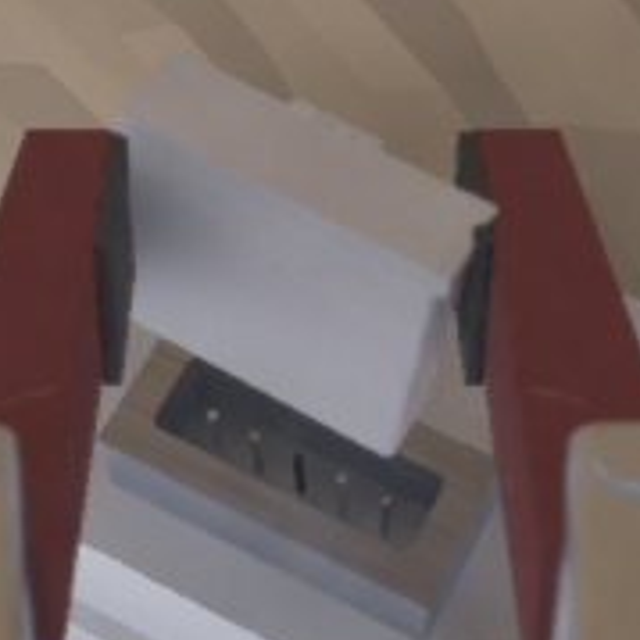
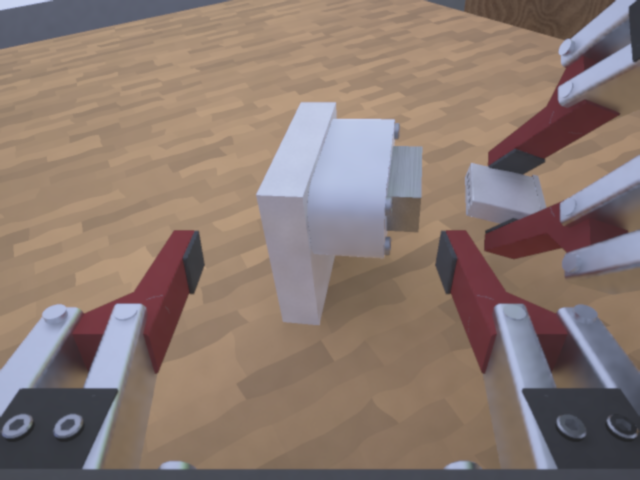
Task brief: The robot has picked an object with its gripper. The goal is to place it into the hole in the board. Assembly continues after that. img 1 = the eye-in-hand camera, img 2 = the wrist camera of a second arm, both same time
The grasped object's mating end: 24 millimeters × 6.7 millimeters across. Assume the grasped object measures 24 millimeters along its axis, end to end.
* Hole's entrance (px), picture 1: (297, 450)
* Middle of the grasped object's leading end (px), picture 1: (272, 355)
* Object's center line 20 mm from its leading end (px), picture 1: (299, 194)
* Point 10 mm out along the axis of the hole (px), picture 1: (291, 404)
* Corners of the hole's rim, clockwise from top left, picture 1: (192, 353), (448, 477), (408, 554), (149, 424)
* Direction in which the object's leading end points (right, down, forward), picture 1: [-0.10, 0.63, 0.77]
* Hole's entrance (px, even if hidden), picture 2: (420, 187)
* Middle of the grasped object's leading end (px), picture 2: (468, 188)
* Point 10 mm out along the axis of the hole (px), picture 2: (450, 188)
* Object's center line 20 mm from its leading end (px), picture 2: (527, 201)
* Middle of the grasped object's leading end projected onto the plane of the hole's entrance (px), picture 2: (420, 186)
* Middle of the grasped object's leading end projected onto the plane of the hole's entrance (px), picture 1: (283, 435)

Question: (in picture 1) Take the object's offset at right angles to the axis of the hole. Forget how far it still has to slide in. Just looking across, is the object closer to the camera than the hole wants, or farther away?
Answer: farther away

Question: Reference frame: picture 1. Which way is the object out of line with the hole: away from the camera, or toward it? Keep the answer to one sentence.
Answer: It is out of line away from the camera.

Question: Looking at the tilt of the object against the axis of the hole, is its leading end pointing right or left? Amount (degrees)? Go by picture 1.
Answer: Left, 9.2°

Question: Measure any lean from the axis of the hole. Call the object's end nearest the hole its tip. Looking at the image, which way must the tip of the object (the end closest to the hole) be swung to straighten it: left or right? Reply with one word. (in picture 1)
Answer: right

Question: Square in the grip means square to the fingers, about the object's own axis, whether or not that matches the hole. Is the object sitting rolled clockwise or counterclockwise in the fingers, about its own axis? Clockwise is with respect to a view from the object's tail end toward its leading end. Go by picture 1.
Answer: Clockwise

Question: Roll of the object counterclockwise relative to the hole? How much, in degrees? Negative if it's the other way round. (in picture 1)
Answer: -1.3

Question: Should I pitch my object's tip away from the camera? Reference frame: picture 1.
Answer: Yes.
